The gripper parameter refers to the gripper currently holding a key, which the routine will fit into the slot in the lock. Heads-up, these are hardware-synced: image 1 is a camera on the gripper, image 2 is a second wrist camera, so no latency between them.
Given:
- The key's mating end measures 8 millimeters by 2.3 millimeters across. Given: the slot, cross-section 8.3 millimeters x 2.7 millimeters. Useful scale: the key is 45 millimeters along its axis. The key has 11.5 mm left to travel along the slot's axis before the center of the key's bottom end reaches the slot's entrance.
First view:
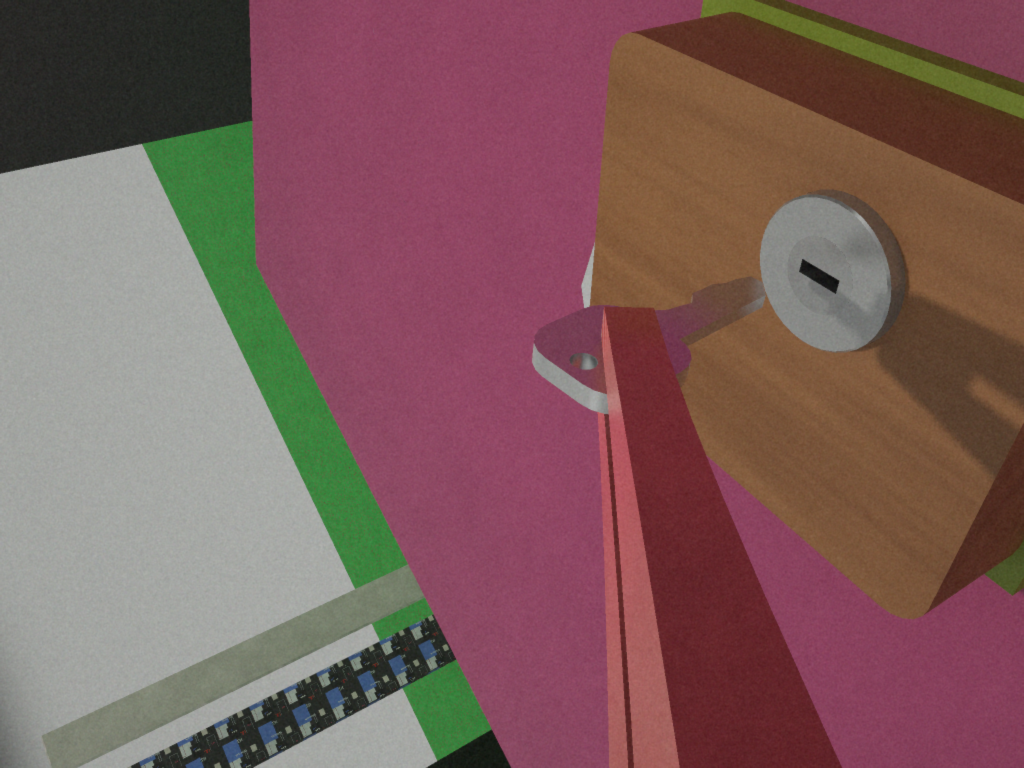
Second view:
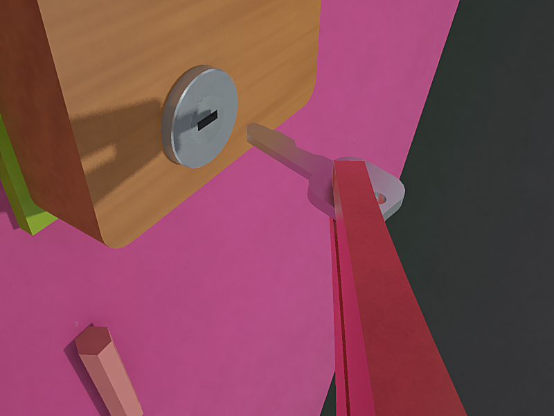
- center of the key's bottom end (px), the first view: (755,285)
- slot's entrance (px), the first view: (819,276)
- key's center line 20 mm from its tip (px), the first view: (678,323)
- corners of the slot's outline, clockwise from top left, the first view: (802,258), (839,280), (836,294), (799,271)
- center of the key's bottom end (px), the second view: (249,127)
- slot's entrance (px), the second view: (207,120)
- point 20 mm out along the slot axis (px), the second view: (268,143)
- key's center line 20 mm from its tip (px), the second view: (306,161)
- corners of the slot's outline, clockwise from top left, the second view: (197,122), (216,109), (217,118), (198,131)
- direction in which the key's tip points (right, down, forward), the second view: [-0.73, -0.50, 0.46]
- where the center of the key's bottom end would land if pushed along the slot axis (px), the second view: (215,114)
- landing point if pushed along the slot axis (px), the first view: (803,266)

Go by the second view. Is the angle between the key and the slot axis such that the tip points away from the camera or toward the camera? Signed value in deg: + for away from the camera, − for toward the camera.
5

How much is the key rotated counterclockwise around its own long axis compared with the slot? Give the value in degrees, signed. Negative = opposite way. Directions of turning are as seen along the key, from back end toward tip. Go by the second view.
-1

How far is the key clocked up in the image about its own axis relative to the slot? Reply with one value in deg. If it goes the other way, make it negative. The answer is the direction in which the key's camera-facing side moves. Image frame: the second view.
1

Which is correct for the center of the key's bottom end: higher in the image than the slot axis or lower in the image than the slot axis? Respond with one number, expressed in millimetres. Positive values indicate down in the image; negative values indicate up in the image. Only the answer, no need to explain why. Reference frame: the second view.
-2.2

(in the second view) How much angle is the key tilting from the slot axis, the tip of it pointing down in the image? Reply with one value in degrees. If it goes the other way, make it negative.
-9

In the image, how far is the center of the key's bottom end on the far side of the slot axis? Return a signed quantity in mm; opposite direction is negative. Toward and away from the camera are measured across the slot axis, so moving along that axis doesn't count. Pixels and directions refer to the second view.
2.8

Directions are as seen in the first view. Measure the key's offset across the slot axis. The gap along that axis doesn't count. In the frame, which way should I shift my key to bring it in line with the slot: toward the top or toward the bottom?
bottom

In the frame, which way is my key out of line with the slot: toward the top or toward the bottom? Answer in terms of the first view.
top
